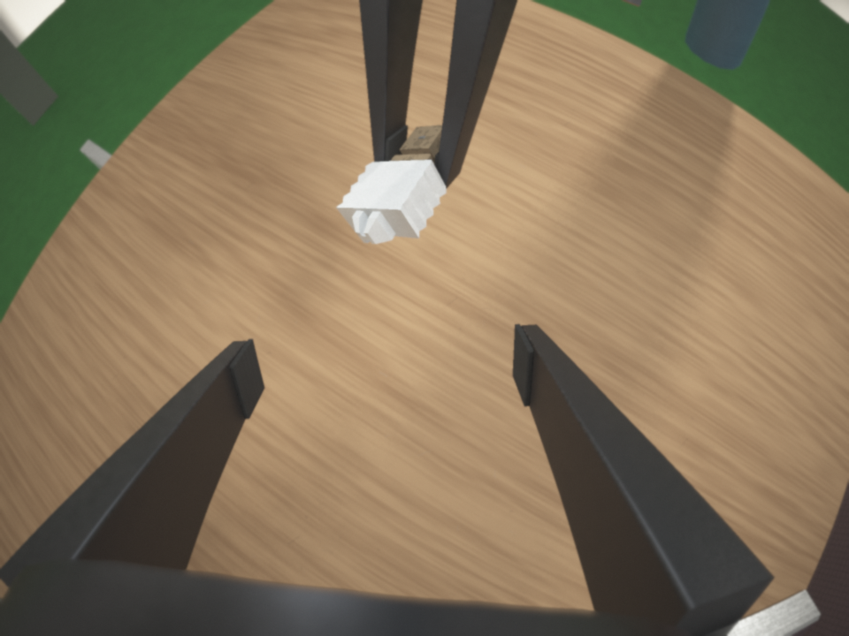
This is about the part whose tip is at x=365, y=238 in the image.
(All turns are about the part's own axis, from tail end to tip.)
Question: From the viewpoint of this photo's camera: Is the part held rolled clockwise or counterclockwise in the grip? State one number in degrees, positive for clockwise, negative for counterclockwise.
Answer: -25
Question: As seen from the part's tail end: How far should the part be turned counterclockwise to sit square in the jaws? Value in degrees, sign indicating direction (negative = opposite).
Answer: 25
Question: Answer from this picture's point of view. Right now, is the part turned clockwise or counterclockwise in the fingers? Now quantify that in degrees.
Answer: Counterclockwise, 25 degrees
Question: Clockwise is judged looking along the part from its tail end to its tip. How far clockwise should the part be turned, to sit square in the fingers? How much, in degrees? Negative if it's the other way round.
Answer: -25
